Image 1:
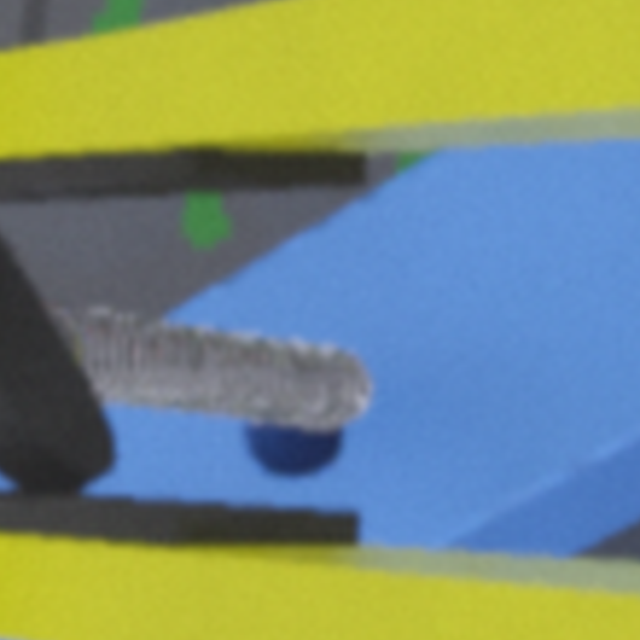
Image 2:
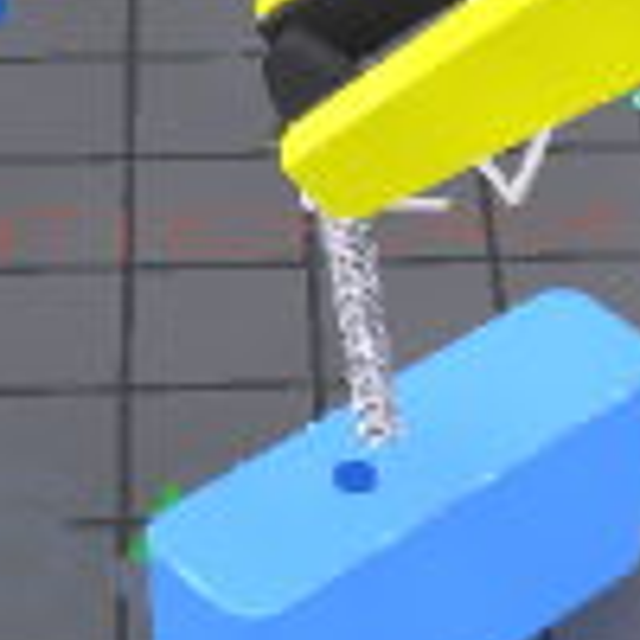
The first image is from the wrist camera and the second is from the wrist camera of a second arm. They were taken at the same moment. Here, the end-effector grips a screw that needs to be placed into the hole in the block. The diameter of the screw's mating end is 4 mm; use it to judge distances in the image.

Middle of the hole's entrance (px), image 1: (293, 432)
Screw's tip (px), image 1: (331, 388)
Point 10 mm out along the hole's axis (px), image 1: (240, 417)
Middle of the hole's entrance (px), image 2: (357, 475)
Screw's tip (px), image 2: (380, 432)
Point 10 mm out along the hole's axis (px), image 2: (357, 391)
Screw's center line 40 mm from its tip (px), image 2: (322, 76)
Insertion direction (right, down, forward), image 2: [-0.03, 0.72, 0.70]
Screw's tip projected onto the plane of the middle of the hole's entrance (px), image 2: (379, 458)
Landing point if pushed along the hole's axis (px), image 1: (347, 394)

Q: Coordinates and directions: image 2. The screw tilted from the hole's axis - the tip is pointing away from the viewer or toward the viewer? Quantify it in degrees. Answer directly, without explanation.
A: Away, 3°

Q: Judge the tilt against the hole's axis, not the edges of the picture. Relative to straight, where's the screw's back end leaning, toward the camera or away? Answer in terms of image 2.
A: It's leaning toward the camera.

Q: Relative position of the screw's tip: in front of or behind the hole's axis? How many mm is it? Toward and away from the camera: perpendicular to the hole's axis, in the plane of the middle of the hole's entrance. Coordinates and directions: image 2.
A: Behind, 2 mm

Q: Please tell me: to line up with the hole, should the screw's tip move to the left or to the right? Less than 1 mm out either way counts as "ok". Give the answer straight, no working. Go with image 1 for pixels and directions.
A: Left

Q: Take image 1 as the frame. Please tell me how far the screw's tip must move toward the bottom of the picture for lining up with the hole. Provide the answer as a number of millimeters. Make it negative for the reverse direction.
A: 2

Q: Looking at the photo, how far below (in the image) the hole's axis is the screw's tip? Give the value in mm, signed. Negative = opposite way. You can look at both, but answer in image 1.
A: -2
